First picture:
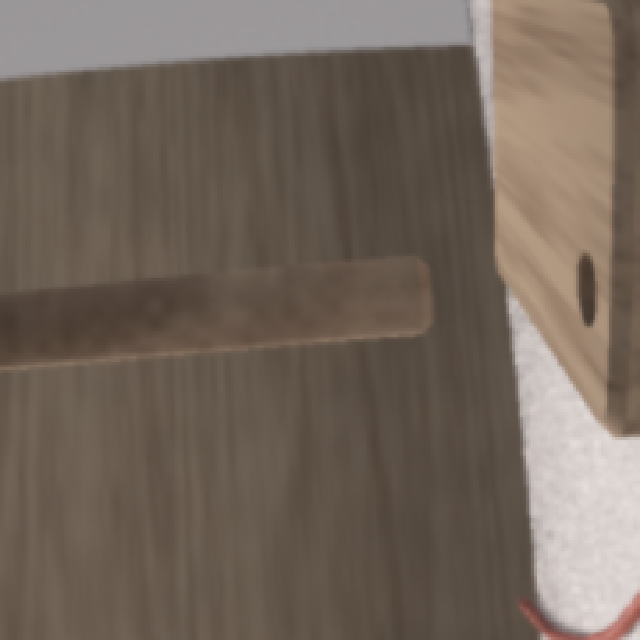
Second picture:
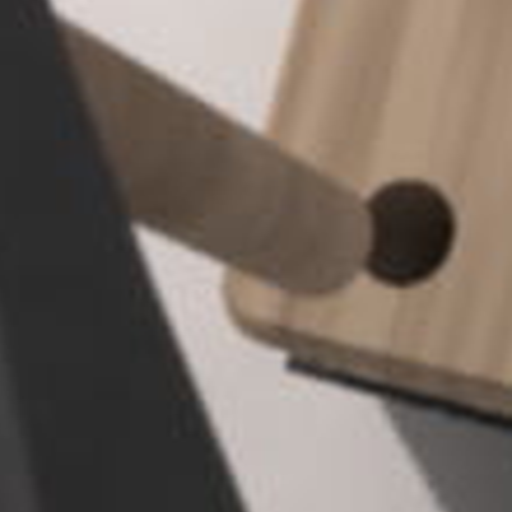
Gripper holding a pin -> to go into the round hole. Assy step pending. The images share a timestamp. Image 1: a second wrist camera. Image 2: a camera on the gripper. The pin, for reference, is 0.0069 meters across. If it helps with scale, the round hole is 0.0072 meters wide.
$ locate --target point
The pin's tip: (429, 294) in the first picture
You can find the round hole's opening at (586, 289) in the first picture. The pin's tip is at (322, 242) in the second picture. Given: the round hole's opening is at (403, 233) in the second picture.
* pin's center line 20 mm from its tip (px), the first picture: (204, 312)
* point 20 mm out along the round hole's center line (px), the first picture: (373, 301)
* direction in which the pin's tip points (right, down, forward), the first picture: [1.00, -0.08, -0.02]
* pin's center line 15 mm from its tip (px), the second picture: (207, 182)
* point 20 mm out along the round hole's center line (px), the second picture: (283, 170)
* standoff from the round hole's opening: 15 mm
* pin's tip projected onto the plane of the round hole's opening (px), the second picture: (410, 282)
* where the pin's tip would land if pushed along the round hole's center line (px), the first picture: (595, 284)

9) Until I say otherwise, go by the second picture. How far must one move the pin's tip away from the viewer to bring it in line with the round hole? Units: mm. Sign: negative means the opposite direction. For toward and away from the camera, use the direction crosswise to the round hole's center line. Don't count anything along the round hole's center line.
2

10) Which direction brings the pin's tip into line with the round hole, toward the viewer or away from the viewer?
away

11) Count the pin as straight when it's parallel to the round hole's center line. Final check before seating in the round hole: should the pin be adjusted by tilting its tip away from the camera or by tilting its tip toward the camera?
It should be adjusted by tilting its tip 1.8° away from the camera.

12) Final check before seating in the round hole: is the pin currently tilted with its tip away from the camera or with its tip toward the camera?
It is tilted with its tip 1.8° toward the camera.

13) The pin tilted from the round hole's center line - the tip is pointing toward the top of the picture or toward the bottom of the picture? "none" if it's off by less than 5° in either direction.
none

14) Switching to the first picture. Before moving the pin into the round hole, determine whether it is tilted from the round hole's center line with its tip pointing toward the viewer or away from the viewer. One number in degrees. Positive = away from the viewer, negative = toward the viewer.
-2.0
